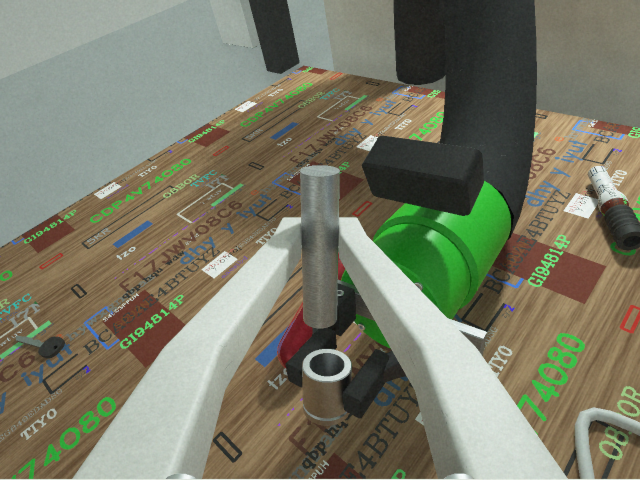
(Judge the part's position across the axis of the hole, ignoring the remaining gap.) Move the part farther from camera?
Yes
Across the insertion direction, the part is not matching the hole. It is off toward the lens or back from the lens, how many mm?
Toward the lens, 3.3 mm.
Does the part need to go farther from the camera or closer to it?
Farther from the camera, by 3.3 mm.
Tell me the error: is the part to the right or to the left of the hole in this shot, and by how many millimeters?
To the left, 3.0 millimeters
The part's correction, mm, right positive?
3.0 mm
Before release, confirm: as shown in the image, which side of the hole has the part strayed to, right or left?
Left
